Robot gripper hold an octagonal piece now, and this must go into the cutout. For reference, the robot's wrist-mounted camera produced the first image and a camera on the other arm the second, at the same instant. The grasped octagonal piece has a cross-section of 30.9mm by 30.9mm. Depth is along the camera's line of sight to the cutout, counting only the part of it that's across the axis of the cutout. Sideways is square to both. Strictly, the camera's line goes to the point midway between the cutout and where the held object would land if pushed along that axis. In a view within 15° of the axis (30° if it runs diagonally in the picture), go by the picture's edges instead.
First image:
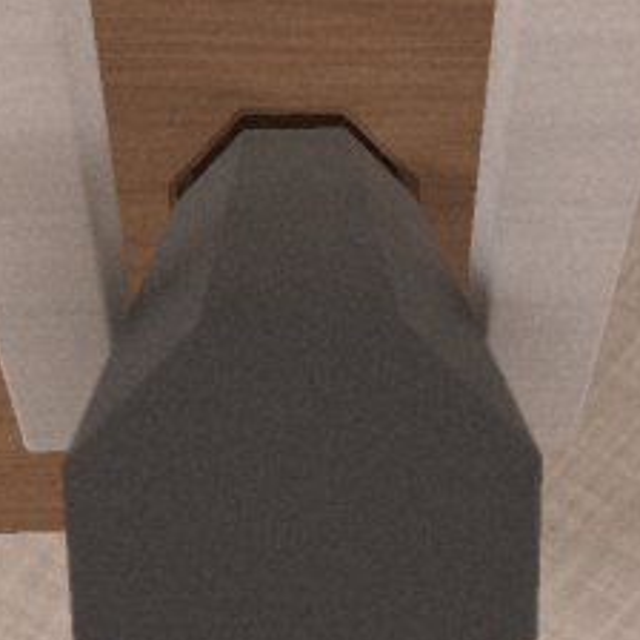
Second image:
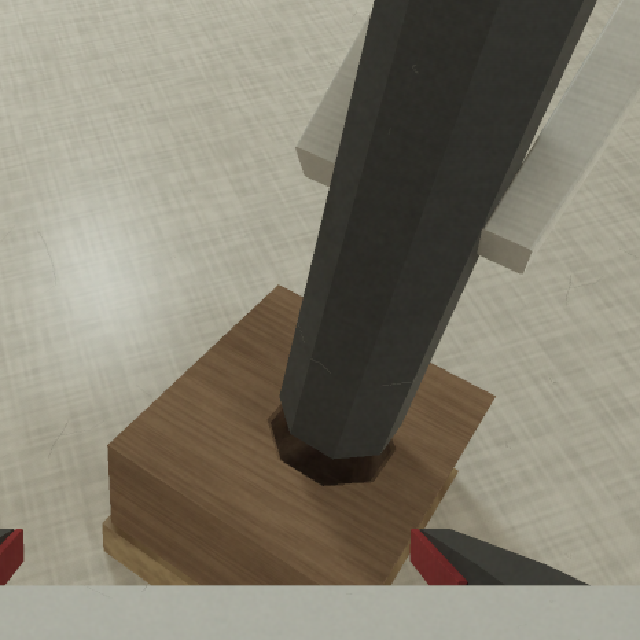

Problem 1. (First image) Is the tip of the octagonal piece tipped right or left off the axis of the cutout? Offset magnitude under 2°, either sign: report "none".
none
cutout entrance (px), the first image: [295, 235]
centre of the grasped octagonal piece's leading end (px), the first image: [297, 249]
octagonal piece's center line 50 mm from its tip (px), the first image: [299, 336]
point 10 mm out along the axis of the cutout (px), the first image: [295, 247]
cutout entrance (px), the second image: [331, 434]
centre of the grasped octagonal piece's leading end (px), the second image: [339, 410]
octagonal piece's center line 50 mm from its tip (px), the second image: [391, 263]
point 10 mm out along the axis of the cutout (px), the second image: [338, 411]
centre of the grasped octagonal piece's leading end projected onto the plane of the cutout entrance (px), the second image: [331, 434]
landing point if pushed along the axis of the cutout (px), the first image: [297, 236]
